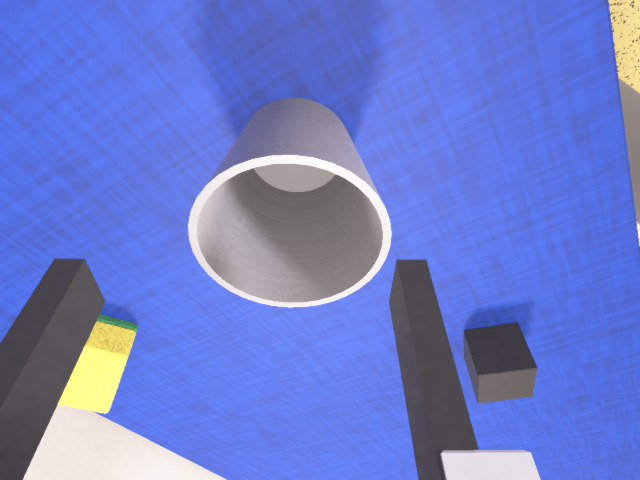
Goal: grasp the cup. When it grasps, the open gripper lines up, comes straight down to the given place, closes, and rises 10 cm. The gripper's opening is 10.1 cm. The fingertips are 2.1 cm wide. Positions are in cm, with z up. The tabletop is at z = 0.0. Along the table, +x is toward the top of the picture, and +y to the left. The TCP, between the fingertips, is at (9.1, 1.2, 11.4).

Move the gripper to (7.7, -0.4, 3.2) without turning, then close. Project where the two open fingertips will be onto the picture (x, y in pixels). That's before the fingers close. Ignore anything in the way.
(200, 180) and (399, 181)

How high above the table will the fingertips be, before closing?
3.2 cm

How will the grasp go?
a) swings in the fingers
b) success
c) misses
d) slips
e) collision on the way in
b

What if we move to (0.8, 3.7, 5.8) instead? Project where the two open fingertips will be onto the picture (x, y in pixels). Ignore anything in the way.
(139, 308) and (319, 308)

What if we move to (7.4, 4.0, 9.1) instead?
(64, 268) and (313, 268)

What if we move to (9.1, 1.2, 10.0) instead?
(110, 252) and (387, 253)
